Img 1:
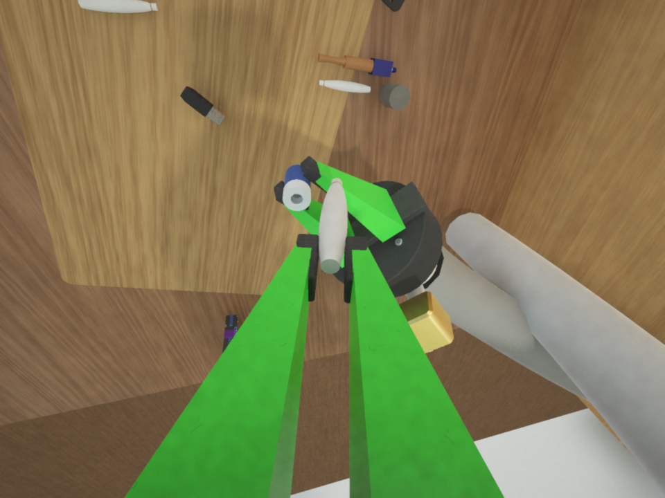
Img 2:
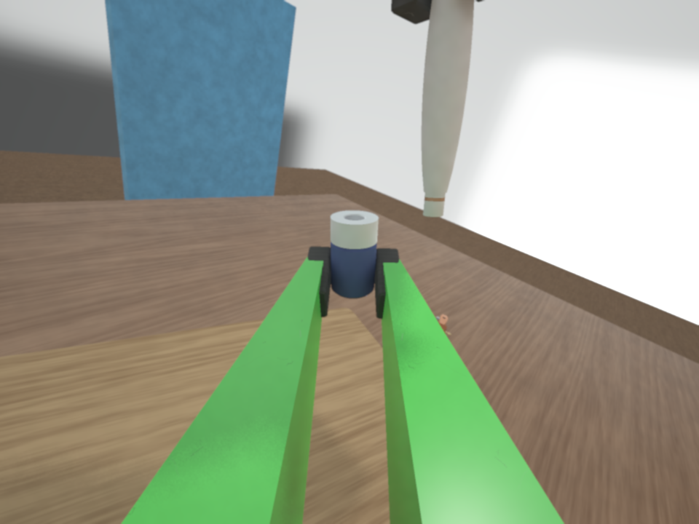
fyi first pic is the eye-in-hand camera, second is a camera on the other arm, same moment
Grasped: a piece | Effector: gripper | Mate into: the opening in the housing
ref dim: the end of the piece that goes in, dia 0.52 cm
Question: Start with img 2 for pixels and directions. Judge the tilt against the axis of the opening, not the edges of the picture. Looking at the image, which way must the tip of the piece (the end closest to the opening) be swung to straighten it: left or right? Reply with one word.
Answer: left

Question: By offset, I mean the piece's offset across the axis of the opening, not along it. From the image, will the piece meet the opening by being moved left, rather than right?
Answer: Yes

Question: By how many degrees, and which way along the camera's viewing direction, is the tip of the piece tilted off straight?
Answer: 8.4° toward the camera

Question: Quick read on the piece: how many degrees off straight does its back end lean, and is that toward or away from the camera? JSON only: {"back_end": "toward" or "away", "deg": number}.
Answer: {"back_end": "away", "deg": 8.4}

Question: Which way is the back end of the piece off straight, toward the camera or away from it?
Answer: Away from the camera, by 8.4°.

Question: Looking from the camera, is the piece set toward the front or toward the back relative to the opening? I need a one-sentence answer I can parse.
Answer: It is set toward the front.

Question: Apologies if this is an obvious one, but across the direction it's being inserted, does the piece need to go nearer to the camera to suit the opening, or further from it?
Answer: further
